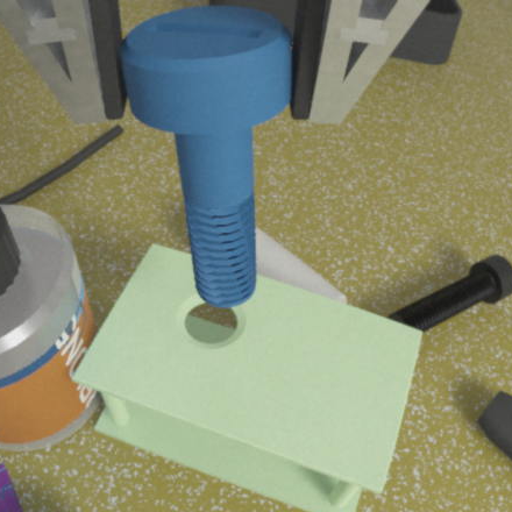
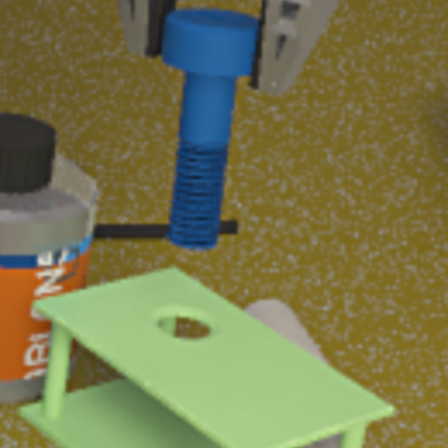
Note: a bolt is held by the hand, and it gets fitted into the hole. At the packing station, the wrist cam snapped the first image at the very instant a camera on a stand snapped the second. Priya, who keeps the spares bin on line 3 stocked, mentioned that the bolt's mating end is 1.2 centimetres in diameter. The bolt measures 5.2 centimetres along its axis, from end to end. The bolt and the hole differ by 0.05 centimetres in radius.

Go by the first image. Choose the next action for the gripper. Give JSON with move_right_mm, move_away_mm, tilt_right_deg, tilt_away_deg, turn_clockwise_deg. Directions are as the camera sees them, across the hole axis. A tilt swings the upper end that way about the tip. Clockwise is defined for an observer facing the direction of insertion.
{"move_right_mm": -3.1, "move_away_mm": 10.1, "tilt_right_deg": 4, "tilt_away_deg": -4, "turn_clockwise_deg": 0}
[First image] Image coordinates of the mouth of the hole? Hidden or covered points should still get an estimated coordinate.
[211, 319]
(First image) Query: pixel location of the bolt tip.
[226, 286]
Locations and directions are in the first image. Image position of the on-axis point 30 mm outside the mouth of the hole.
[211, 233]
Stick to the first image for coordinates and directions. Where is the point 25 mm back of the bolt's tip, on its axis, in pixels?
[217, 183]
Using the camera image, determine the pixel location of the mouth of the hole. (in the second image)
[184, 322]
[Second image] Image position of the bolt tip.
[192, 241]
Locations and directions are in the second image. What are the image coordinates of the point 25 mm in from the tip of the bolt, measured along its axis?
[204, 135]
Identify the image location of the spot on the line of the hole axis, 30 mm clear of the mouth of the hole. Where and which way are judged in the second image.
[203, 207]
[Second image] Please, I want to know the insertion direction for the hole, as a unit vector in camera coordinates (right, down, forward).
[-0.11, 0.94, 0.31]
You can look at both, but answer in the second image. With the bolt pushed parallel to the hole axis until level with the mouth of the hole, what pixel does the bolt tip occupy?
[176, 342]
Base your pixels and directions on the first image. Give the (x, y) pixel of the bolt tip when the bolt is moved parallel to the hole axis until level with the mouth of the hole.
[223, 355]
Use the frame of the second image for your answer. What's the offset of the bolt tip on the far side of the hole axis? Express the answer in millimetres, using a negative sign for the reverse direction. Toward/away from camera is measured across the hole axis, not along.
-11
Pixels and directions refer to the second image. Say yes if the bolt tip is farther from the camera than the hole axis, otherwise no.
no
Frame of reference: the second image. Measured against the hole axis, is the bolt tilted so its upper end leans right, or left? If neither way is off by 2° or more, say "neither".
left
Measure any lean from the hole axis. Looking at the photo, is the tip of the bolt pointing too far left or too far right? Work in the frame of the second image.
It's pointing too far right.
